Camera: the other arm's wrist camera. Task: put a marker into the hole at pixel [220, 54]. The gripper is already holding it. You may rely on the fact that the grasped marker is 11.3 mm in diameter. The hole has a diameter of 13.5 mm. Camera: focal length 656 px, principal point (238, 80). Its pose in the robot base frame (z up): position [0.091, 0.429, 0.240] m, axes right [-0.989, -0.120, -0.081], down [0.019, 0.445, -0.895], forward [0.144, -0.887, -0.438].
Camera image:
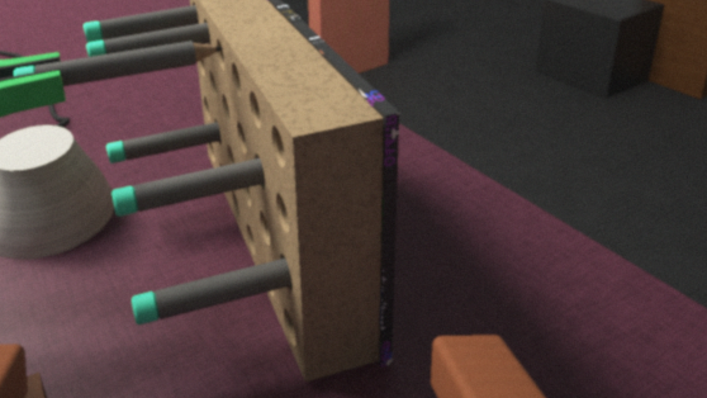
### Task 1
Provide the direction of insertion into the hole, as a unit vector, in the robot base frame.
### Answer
[-0.93, -0.37, 0.00]
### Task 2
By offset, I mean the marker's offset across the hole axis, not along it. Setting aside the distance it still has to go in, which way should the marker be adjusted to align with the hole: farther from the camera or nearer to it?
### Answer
Farther
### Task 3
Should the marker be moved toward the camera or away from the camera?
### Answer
away from the camera
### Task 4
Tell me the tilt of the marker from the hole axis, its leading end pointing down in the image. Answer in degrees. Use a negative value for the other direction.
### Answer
1
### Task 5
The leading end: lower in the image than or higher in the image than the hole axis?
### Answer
higher
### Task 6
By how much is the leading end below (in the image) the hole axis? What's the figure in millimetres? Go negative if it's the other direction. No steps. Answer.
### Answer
-3
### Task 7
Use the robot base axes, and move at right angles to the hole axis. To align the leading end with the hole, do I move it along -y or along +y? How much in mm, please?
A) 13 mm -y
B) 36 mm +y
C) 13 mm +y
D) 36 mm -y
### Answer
A
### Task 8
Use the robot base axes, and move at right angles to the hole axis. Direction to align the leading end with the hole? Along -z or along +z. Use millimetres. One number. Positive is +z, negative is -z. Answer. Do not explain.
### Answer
-9
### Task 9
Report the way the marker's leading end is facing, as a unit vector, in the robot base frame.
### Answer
[-0.93, -0.37, -0.02]
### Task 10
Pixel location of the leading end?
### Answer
(222, 48)
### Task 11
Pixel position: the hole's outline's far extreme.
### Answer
(218, 54)
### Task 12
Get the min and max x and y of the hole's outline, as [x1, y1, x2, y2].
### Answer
[217, 41, 224, 67]
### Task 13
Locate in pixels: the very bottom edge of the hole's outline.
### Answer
(223, 67)
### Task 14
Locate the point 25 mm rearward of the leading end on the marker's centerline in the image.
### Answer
(170, 56)
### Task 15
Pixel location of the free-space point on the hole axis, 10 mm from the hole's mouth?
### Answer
(201, 58)
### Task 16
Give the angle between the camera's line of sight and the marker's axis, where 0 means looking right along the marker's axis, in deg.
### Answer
79
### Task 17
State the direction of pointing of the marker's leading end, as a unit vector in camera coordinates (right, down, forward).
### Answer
[0.96, -0.17, 0.20]
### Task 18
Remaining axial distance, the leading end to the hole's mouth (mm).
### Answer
2 mm
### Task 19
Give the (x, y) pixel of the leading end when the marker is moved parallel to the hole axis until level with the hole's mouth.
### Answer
(225, 47)
